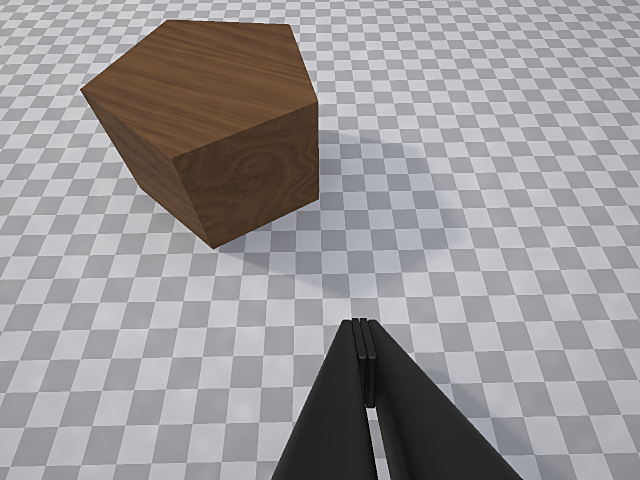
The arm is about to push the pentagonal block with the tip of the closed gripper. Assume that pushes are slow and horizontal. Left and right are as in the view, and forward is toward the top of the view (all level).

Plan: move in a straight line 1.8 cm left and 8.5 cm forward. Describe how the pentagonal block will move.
It slides, and turns counterclockwise by about 35° (seen from above).
